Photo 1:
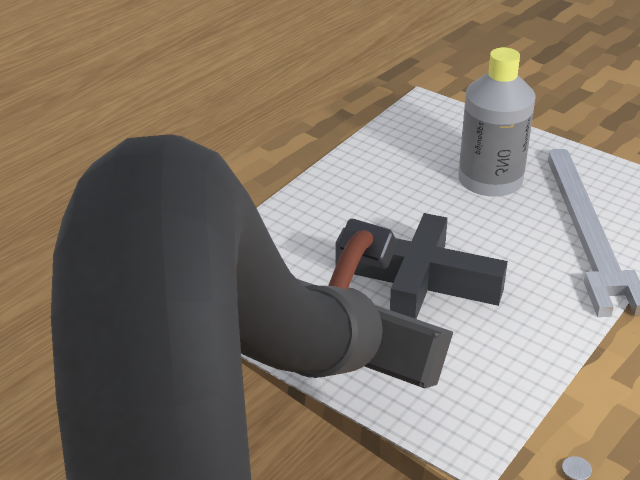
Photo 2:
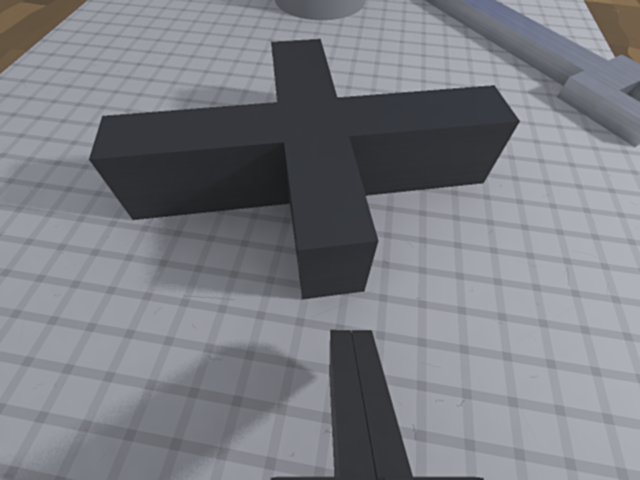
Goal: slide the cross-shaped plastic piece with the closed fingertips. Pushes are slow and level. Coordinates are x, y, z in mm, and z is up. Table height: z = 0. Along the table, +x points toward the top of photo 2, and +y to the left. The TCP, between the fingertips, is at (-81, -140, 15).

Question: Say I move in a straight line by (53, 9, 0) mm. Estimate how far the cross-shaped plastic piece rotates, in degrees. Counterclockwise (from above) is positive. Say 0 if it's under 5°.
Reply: 0

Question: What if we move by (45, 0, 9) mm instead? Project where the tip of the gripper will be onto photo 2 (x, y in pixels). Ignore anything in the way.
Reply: (345, 210)

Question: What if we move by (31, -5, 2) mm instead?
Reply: (360, 256)
